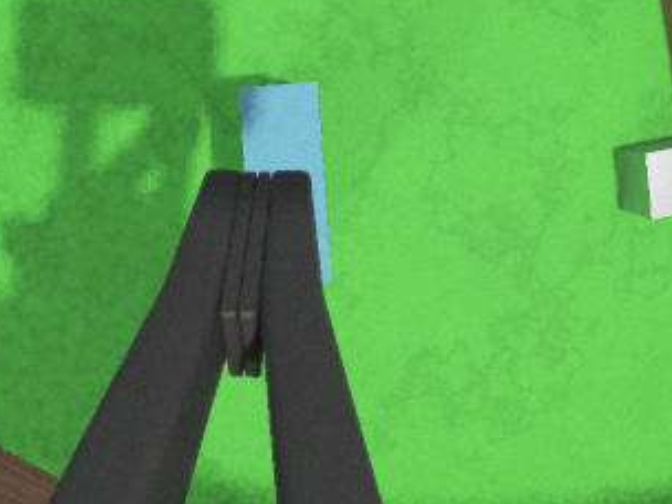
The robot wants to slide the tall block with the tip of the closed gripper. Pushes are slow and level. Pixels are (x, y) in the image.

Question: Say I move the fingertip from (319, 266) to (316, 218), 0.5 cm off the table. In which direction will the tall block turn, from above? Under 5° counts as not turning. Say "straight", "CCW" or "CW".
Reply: straight
